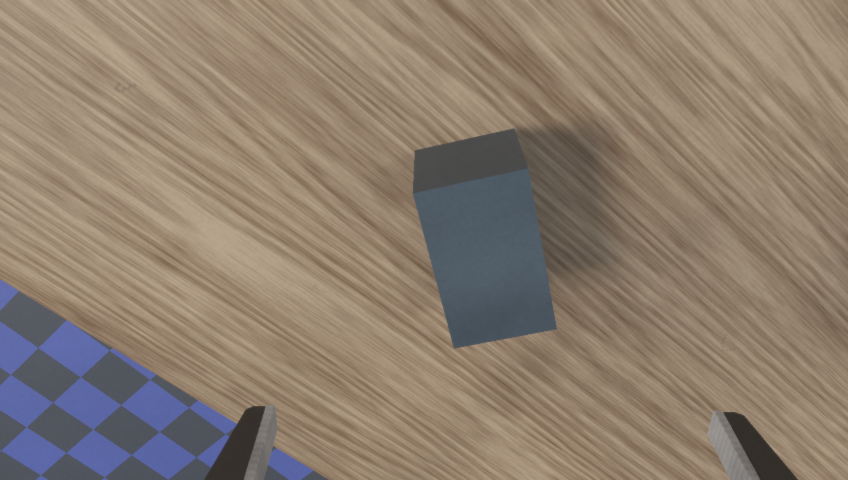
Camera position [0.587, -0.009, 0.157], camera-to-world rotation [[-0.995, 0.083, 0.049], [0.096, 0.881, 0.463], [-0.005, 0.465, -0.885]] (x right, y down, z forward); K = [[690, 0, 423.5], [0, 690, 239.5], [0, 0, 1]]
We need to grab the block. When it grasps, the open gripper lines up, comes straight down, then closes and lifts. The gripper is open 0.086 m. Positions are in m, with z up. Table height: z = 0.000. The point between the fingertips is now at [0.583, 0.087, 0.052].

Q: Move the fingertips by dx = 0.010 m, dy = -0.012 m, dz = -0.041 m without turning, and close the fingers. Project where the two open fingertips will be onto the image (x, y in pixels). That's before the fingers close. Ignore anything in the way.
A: [261, 266] and [612, 270]

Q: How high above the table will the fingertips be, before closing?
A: 0.011 m

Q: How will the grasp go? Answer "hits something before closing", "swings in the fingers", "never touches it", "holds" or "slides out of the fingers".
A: holds
